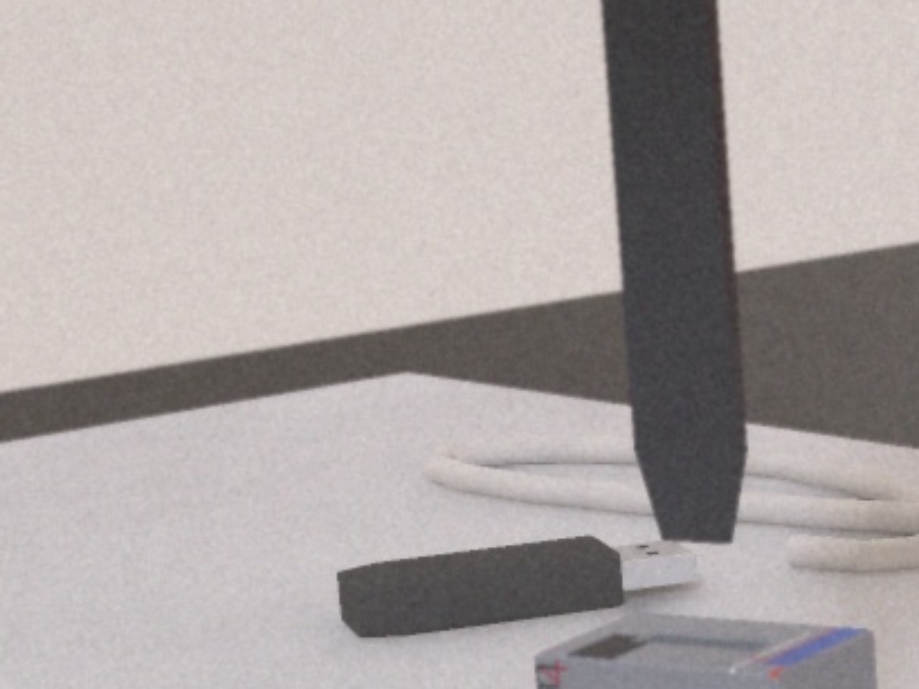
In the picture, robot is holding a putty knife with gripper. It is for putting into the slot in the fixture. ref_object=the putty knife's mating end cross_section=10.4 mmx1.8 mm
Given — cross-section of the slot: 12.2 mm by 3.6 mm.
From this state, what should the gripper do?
It's lined up and straight, so guide it straight in.
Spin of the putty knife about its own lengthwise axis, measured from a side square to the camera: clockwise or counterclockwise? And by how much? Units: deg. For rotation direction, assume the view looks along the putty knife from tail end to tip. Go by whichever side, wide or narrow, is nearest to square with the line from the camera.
Clockwise, 33°
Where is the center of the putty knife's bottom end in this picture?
x=697, y=541
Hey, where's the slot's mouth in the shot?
x=704, y=640
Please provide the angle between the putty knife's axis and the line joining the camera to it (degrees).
78°
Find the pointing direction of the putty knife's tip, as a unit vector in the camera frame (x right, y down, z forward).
[0.06, 0.97, 0.23]
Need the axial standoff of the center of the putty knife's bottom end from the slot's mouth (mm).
9 mm
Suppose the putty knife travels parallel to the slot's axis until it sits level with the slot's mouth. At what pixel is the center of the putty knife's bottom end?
x=704, y=640
